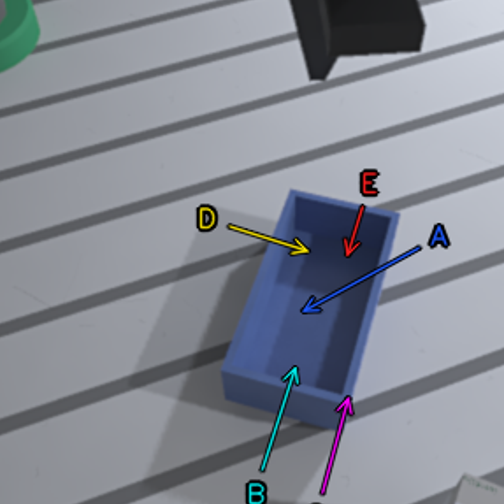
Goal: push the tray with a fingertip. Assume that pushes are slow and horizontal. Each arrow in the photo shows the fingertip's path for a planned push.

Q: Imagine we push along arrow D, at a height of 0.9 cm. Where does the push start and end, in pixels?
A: From [229, 226] to [307, 250]

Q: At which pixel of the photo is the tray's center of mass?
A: [314, 308]

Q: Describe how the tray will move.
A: It slides, and turns clockwise by about 20° (seen from above).
